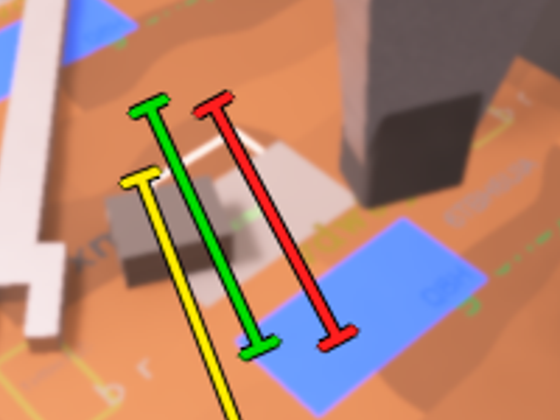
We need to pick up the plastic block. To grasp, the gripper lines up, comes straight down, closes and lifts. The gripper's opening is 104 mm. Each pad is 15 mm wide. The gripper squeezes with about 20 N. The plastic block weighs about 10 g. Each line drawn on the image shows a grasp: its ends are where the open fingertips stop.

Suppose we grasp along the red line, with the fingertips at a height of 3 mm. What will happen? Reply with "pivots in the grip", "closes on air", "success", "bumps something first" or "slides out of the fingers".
closes on air
